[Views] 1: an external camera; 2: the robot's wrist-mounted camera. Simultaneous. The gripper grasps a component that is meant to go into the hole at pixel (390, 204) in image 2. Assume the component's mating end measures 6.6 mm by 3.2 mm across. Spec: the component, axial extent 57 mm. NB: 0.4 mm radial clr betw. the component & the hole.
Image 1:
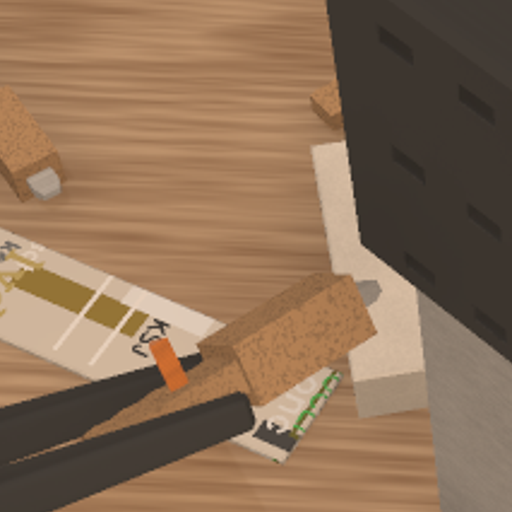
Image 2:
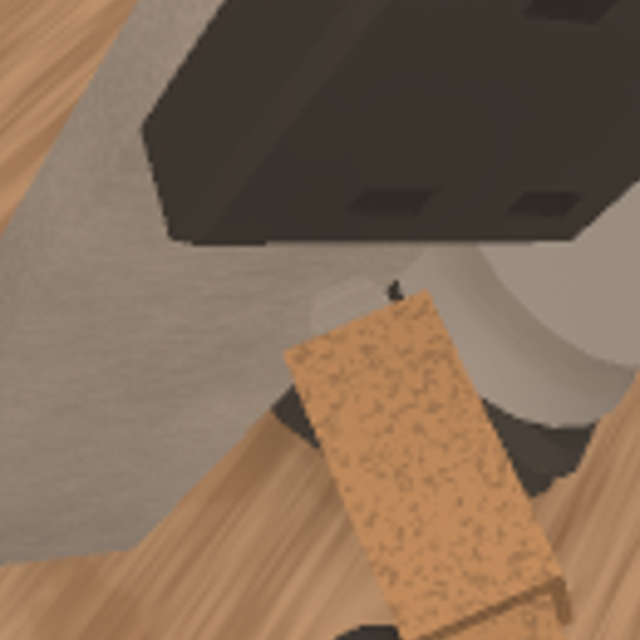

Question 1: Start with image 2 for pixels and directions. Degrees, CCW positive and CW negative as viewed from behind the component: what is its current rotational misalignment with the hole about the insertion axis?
38°

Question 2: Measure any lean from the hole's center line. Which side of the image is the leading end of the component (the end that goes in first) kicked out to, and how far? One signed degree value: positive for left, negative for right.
5°

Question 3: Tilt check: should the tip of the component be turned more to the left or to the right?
right

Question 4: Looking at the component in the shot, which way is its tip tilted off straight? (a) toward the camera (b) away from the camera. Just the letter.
b

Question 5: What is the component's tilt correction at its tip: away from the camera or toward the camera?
The tip needs 8° toward the camera.

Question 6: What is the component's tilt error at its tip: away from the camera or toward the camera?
The tip is off by 8° away from the camera.

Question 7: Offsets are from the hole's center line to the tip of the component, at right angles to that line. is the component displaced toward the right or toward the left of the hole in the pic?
toward the left

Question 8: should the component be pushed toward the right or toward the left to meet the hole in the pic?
toward the right
